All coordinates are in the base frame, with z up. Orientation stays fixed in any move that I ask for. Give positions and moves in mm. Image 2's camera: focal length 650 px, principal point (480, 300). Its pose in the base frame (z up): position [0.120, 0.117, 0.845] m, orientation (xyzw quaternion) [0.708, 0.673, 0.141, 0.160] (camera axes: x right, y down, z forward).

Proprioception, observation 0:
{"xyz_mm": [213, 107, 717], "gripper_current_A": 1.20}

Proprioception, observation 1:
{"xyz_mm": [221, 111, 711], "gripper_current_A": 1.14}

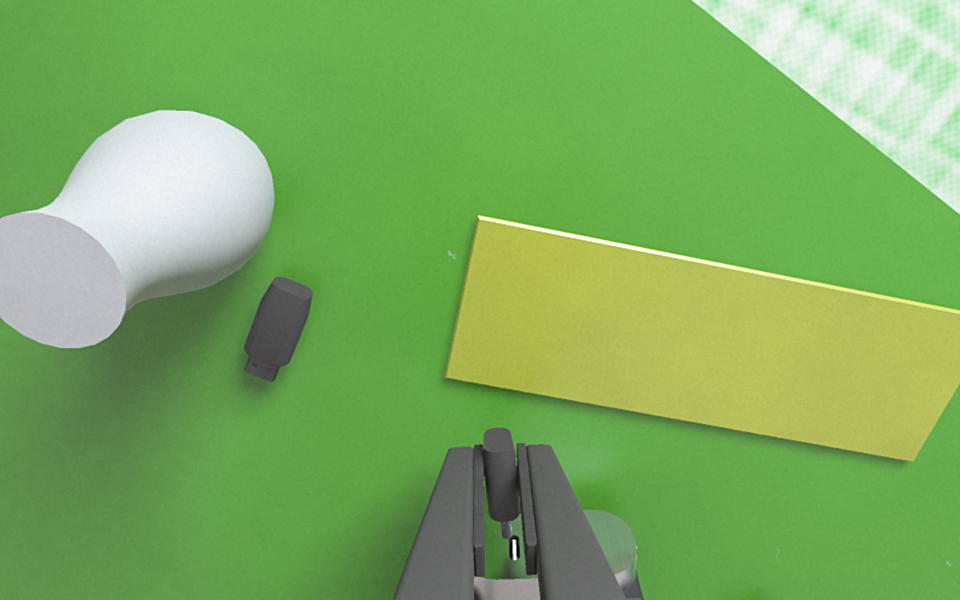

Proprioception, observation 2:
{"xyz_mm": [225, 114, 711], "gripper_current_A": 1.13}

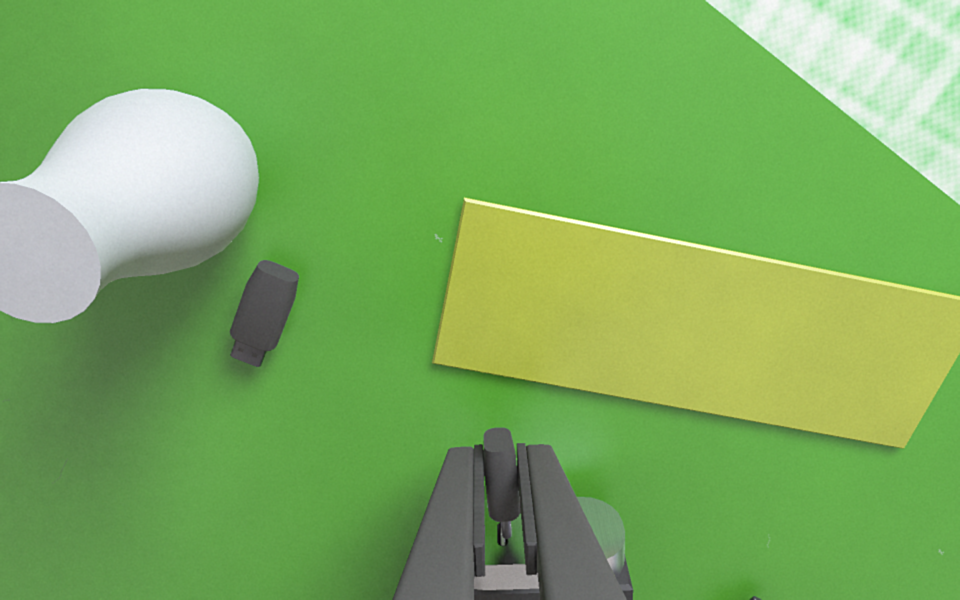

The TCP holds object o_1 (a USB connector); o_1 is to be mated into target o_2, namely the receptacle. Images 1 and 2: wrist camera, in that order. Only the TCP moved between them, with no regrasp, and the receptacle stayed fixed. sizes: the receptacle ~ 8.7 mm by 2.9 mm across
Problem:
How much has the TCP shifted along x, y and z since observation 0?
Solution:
[12, 7, -6]

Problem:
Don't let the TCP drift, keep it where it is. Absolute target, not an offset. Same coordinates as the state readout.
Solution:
[225, 114, 711]
